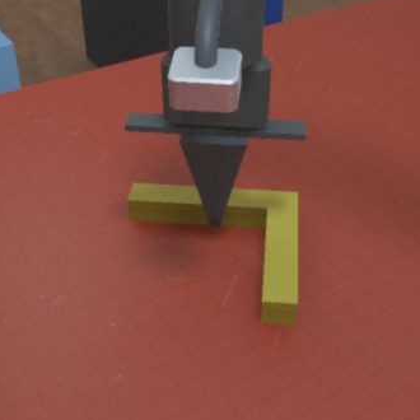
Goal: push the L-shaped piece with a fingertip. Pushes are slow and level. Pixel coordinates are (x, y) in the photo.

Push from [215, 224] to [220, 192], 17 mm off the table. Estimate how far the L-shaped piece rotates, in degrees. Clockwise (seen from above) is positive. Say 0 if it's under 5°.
10
